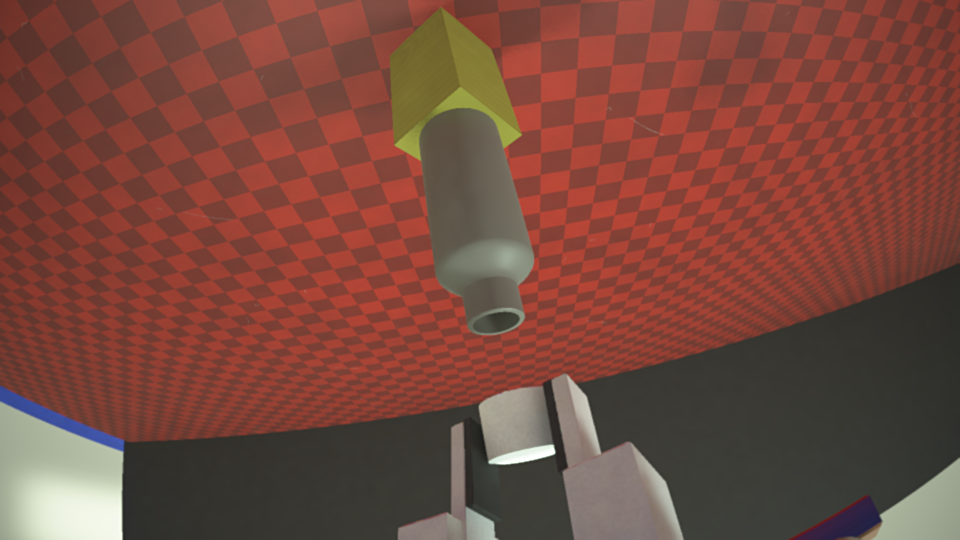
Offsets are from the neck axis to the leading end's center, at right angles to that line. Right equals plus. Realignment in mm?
-1.5 mm

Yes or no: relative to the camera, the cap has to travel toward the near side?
Yes
